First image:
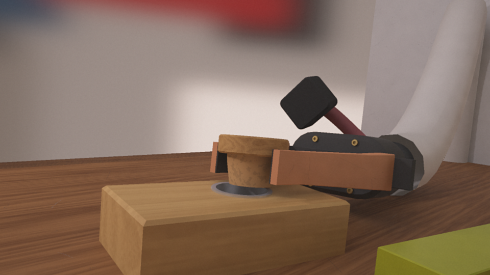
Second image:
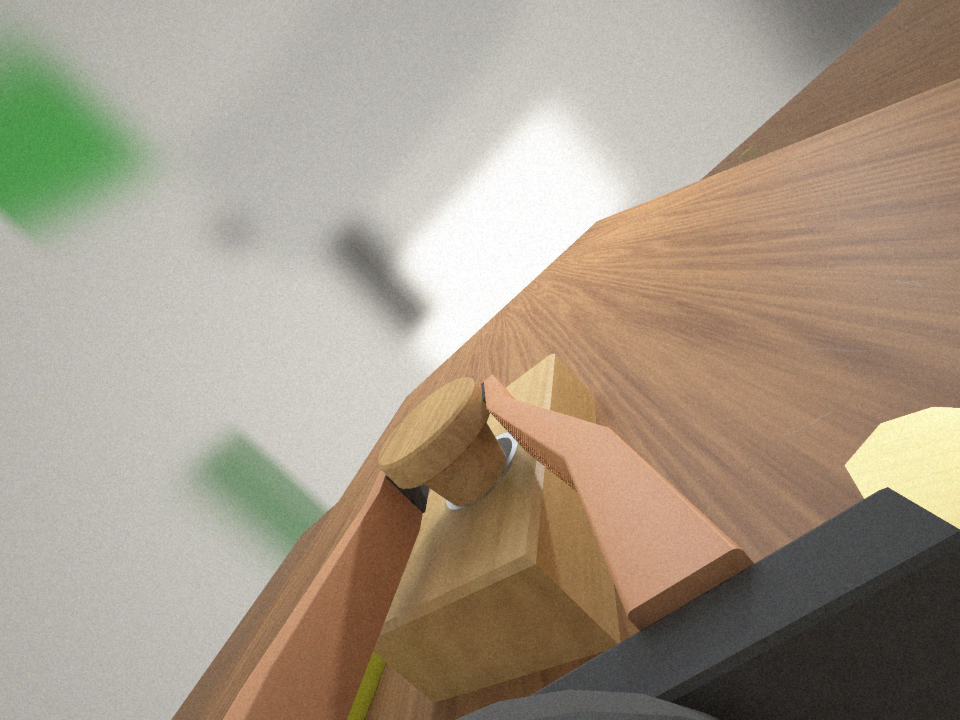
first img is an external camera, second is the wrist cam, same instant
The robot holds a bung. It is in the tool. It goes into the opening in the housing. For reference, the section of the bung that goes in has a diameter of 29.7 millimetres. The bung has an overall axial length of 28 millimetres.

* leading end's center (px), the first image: (250, 184)
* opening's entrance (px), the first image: (241, 188)
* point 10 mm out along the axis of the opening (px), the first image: (243, 171)
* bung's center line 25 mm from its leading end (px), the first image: (253, 142)
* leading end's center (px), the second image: (477, 476)
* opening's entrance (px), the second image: (481, 468)
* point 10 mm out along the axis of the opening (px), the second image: (462, 449)
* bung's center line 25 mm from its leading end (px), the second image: (430, 425)
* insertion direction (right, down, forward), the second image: [0.69, 0.71, 0.13]
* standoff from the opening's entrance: 1.5 mm
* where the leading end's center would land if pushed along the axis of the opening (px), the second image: (480, 478)
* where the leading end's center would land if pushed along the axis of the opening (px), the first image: (249, 187)
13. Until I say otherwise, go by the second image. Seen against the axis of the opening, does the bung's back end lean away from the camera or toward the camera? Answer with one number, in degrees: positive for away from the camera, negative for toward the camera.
-6
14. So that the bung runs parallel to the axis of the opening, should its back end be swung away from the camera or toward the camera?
away
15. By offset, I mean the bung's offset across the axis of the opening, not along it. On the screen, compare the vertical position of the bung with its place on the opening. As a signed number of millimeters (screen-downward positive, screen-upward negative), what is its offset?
+2.7 mm
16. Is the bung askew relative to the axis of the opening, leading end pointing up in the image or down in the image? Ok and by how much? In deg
down, 2°
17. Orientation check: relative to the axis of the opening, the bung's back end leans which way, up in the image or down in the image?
up
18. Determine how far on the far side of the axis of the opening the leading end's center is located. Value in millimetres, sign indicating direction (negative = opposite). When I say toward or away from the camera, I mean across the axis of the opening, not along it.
-6.4
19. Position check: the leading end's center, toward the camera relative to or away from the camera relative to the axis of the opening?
toward
